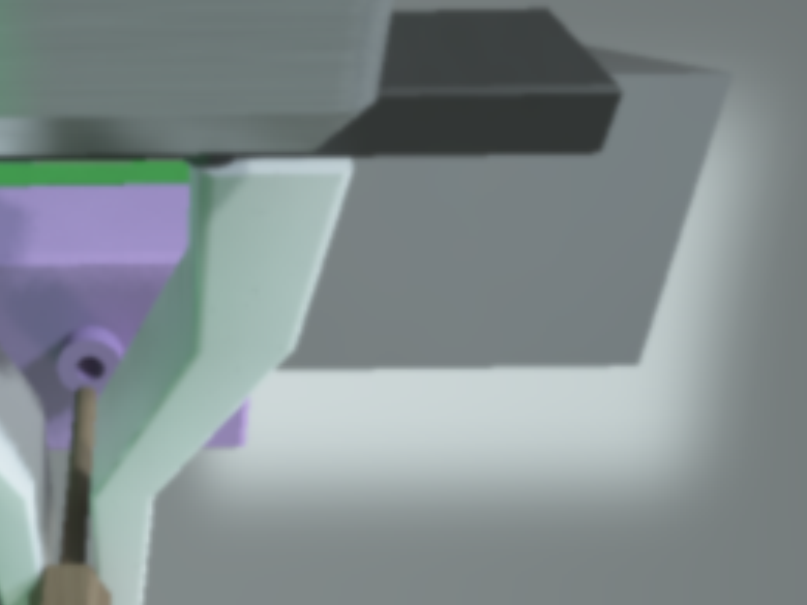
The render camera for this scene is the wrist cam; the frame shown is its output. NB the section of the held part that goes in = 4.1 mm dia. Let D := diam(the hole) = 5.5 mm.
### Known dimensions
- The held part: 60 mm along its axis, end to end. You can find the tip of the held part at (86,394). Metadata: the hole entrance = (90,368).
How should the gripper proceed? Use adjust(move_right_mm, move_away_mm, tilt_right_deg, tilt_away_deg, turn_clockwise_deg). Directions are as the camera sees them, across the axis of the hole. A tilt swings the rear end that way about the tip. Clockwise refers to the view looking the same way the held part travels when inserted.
adjust(0.5, 0.0, 0, 0, 0)
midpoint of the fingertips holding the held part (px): (76,563)
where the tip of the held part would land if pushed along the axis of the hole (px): (87,368)
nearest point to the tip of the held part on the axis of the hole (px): (88,395)
